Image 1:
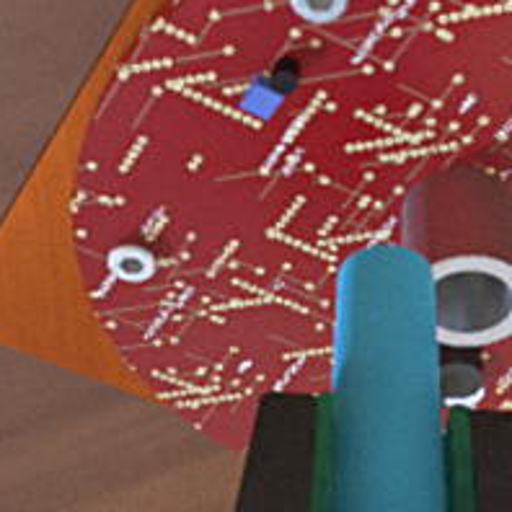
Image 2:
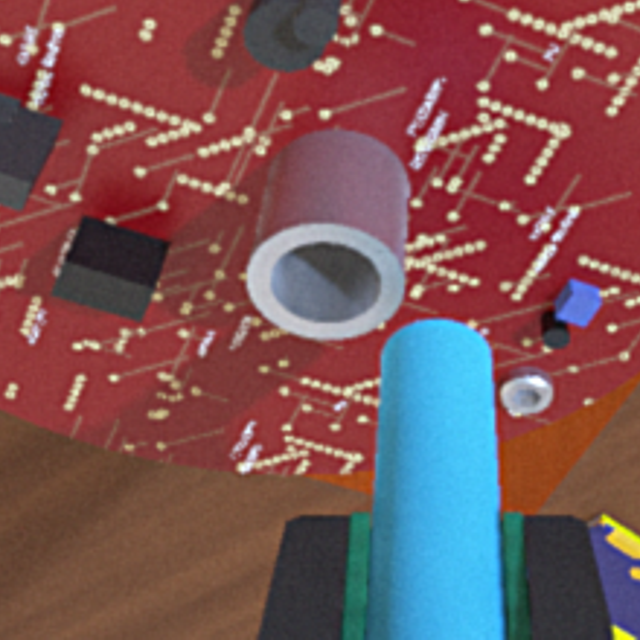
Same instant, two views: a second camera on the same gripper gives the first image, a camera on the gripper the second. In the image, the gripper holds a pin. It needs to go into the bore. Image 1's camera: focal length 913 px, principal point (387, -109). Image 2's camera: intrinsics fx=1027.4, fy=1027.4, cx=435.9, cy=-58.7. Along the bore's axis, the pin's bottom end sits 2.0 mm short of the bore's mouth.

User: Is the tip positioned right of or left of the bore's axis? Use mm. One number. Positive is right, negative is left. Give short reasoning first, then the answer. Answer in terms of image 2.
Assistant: Tip at (436, 349), bore at (325, 283)
Gap along the axis ≈ 2.0 mm
Pushed straight in, it lands at (436, 331)
Its miss has a component of 112.9 px right
Scale that way ≈ 11.3 px/mm
Offset = 112.9 / 11.3 = 10.0 mm
=> 10.0
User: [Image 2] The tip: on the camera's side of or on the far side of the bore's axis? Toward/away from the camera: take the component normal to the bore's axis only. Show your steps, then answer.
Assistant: Image 2: tip at (436, 349), bore at (325, 283)
Image 1: tip at (386, 270), bore at (468, 302)
Let g be the gap along the axis, d the offset away from image 2's camera, and s the offset to the right in image 2
s ≈ 10.0 mm
In image 2 it looks 4.5 mm out along the axis: 0.72 g + 0.69 d - 0.05 s = 4.5
In image 1 it looks -3.4 mm out along the axis: 0.78 g - 0.59 d - 0.19 s = -3.4
Solving: g = 2.0 mm, d = 5.2 mm
=> far side
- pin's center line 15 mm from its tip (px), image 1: (385, 414)
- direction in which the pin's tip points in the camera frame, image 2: [0.00, -0.47, 0.88]
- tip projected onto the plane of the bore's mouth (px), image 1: (386, 254)
